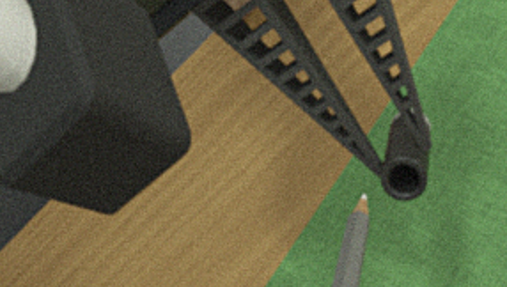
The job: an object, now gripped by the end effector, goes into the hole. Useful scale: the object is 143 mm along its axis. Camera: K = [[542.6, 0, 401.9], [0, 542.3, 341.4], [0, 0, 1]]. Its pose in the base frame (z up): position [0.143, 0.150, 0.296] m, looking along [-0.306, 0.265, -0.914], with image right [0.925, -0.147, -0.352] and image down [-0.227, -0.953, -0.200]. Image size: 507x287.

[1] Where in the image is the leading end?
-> [364, 195]

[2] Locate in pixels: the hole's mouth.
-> [403, 180]

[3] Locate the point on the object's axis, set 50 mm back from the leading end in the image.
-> [349, 268]

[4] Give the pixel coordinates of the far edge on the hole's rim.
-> [401, 194]

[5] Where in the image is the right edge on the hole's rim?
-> [419, 183]

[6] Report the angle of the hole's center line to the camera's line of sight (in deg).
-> 28°

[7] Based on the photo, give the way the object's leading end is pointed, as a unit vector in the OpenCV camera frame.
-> [0.04, -0.67, 0.74]

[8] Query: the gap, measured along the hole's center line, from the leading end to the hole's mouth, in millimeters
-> 7.2 mm

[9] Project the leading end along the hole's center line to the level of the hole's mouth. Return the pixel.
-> [366, 186]

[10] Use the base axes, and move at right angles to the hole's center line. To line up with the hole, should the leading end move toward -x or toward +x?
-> +x

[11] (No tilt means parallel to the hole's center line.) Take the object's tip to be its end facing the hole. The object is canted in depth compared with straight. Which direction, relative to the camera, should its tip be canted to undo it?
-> Toward the camera

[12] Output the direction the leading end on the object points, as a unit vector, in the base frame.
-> [-0.04, 0.83, -0.56]

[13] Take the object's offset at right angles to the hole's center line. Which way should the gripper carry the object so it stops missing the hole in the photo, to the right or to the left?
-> It should carry it to the right.

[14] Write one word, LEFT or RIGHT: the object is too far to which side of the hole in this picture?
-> LEFT

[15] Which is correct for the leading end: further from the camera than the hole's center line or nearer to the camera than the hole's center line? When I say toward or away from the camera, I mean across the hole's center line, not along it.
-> further
